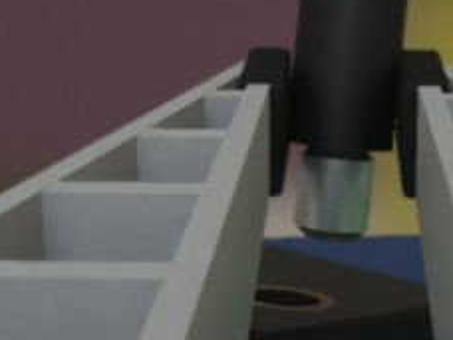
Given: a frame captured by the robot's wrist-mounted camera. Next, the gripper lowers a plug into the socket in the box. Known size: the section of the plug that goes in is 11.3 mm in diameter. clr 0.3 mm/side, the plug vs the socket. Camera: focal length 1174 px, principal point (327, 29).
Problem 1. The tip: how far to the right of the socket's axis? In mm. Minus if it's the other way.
6
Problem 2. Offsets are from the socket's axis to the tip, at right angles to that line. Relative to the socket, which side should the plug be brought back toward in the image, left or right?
Left
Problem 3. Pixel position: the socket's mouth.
(282, 297)
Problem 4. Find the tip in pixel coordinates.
(329, 236)
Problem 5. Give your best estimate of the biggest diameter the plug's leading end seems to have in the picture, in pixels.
52 px
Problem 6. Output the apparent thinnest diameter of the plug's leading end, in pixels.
8 px
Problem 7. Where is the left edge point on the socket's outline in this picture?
(243, 293)
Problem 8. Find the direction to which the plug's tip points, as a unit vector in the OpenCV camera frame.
[-0.10, 0.99, -0.01]
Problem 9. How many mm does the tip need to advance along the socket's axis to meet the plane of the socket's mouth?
10 mm
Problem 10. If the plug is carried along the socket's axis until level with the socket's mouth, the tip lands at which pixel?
(323, 301)
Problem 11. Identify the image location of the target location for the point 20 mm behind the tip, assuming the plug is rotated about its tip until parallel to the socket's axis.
(343, 105)
